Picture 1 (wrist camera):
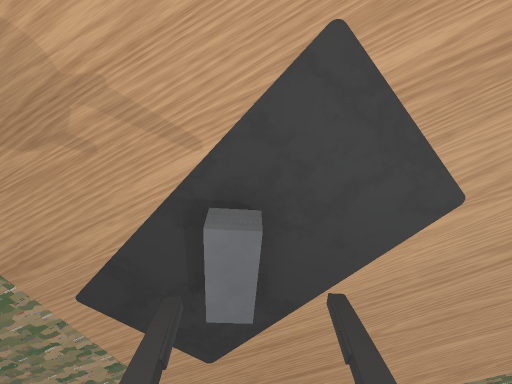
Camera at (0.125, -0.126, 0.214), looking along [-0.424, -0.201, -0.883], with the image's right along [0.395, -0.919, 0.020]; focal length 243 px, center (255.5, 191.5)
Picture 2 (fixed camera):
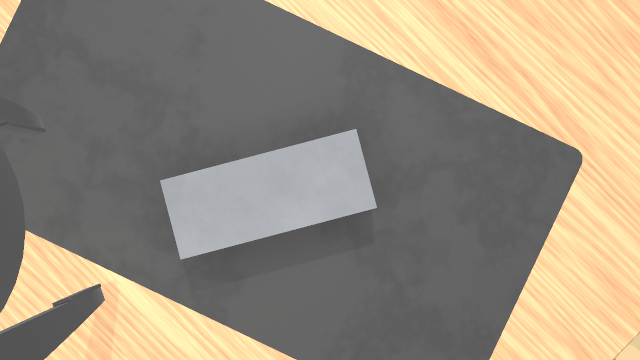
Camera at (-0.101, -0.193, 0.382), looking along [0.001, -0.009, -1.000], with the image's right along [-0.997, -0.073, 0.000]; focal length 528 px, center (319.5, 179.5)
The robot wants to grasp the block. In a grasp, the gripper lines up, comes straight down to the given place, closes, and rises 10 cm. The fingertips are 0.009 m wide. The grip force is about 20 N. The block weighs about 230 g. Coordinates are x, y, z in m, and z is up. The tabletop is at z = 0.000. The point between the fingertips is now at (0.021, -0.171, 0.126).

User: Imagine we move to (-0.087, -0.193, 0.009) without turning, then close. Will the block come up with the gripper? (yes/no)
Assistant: yes

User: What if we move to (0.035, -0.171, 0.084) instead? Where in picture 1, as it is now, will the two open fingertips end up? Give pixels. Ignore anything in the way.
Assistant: (203, 234) and (320, 231)

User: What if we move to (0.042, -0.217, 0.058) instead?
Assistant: (267, 225) and (366, 223)

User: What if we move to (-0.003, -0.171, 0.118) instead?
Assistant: (174, 316) and (302, 313)

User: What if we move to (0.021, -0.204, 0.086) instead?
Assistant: (241, 264) and (350, 262)
